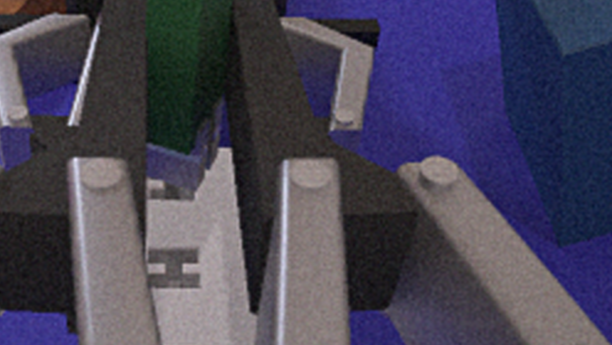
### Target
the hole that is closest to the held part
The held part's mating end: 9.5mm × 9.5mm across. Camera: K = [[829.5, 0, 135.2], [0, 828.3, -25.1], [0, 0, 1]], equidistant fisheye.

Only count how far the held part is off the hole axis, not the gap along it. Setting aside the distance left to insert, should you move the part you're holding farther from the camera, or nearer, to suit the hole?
Farther
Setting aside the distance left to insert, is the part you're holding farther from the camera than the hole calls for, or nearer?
Nearer
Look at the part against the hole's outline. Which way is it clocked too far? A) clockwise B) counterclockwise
A
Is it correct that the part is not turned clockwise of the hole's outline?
No
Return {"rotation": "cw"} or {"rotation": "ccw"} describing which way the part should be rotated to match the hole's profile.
{"rotation": "ccw"}
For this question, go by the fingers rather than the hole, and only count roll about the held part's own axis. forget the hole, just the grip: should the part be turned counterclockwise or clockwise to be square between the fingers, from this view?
counterclockwise
